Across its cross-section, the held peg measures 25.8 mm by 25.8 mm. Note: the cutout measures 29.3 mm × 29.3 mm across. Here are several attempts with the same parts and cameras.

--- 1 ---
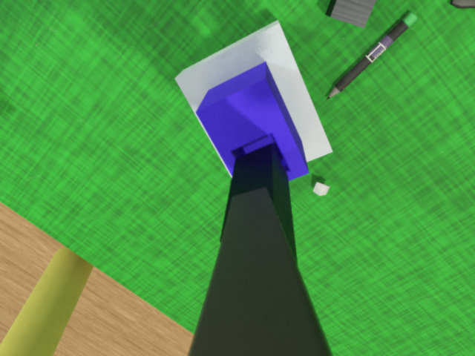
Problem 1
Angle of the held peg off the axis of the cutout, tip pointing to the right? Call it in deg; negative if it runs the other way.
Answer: 0
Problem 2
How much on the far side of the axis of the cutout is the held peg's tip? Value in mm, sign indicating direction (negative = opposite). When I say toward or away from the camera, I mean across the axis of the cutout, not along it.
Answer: -0.4
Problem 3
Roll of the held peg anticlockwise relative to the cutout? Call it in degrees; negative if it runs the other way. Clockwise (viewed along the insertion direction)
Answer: 0
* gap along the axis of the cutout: 10.3 mm

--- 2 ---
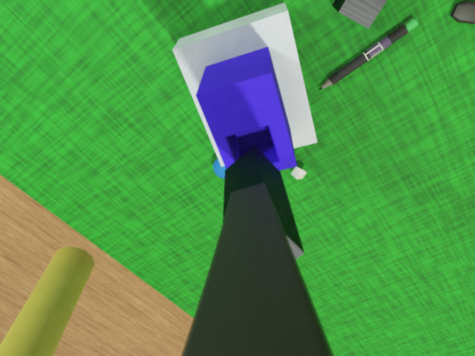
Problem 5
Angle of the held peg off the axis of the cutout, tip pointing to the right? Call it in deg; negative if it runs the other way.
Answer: -3
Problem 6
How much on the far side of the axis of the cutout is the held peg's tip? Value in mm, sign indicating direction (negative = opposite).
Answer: +3.9
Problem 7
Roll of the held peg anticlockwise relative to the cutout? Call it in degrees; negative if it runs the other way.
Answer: +25
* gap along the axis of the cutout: 20.1 mm

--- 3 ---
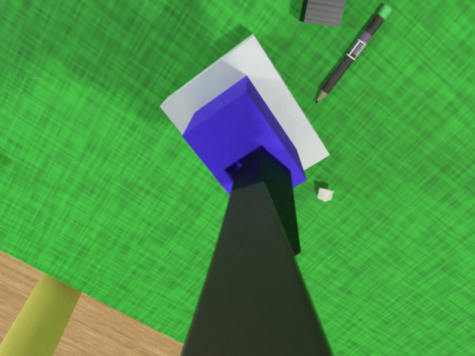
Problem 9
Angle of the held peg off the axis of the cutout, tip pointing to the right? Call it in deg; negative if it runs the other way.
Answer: +3
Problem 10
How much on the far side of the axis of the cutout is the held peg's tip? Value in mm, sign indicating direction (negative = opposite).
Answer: -2.7
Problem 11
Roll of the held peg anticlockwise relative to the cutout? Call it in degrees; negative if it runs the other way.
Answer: +14
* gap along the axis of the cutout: 1.1 mm
